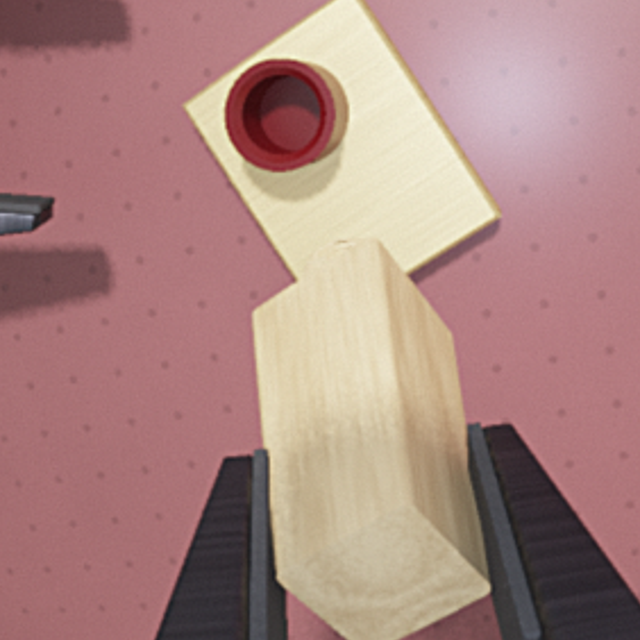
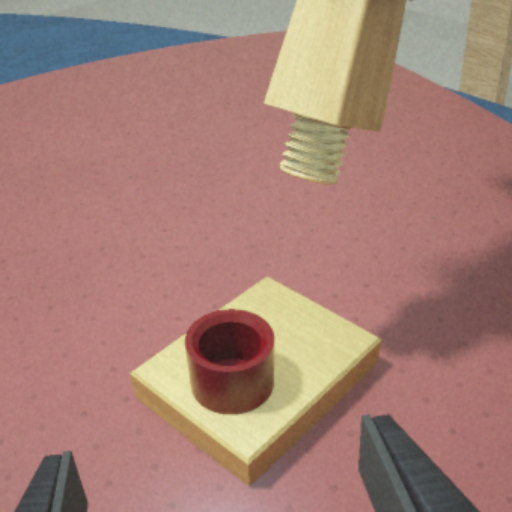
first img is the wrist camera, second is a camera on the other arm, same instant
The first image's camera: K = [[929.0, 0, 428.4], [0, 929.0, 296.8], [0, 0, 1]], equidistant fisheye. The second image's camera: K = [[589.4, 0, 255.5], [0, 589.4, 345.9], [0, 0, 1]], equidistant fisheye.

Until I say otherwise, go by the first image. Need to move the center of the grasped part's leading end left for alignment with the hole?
yes
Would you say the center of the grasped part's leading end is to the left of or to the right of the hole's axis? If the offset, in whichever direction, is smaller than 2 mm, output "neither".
right
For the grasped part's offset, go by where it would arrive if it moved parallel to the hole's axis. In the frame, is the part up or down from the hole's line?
It's down from the line in the frame.
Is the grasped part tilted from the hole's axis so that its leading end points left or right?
left
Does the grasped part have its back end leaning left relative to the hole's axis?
no
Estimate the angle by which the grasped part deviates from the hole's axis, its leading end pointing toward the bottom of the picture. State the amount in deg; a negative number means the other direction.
-17
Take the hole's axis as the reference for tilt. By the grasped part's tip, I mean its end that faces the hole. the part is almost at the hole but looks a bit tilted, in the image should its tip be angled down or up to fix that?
its tip should be angled down.
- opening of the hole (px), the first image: [278, 114]
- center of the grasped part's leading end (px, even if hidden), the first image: [348, 278]
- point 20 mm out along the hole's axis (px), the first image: [251, 117]
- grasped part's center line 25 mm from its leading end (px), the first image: [357, 360]
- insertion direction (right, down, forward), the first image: [0.08, -0.21, 0.97]
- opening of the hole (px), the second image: [229, 338]
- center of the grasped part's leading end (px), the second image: [308, 175]
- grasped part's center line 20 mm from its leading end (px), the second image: [327, 101]
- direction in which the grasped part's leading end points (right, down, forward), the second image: [-0.22, 0.86, 0.46]
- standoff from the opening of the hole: 33.1 mm
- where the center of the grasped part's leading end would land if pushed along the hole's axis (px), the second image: [303, 276]
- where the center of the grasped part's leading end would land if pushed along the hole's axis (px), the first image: [375, 246]
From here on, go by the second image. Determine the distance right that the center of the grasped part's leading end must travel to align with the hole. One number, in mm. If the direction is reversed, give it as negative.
-20.2
